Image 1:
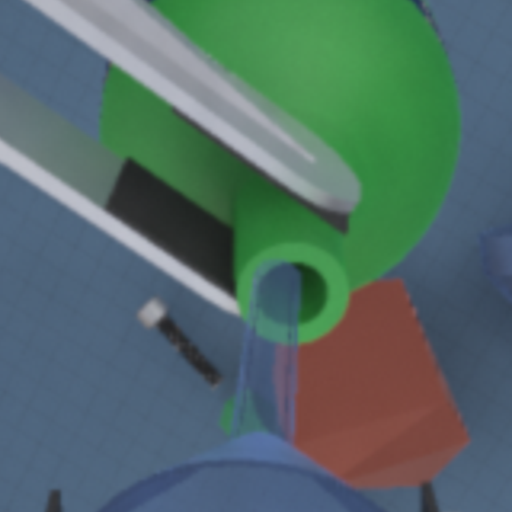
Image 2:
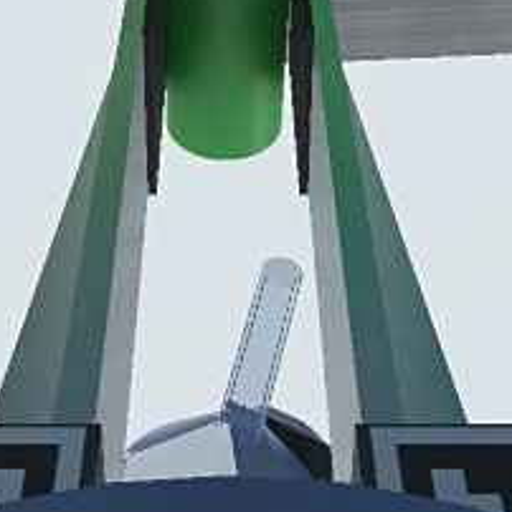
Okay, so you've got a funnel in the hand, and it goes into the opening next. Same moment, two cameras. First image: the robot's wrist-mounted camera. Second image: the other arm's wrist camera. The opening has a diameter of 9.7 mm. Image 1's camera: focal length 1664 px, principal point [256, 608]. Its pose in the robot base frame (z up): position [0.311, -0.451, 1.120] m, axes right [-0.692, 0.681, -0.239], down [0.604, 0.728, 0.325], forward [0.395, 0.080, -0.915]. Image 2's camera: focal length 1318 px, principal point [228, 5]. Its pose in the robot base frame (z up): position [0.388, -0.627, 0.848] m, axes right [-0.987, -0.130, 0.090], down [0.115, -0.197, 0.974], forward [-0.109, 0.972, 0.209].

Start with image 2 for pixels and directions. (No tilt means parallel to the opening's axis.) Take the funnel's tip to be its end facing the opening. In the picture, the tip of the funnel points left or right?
right
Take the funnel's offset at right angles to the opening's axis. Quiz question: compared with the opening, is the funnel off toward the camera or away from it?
Toward it
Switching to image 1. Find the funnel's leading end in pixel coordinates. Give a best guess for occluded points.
[276, 278]
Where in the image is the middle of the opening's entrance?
[292, 294]
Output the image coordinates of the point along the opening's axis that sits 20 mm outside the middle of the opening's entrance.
[298, 370]
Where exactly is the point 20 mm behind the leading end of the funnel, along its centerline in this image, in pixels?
[267, 378]
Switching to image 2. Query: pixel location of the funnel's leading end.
[282, 272]
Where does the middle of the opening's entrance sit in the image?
[224, 121]
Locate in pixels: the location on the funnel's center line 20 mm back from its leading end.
[255, 367]
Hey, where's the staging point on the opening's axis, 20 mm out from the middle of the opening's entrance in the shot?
[220, 229]
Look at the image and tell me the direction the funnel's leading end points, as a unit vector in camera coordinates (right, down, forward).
[0.17, -0.80, -0.57]
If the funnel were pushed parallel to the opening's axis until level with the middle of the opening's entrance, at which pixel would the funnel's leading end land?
[289, 170]
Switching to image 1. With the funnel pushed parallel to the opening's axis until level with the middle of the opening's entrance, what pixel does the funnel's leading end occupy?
[272, 211]
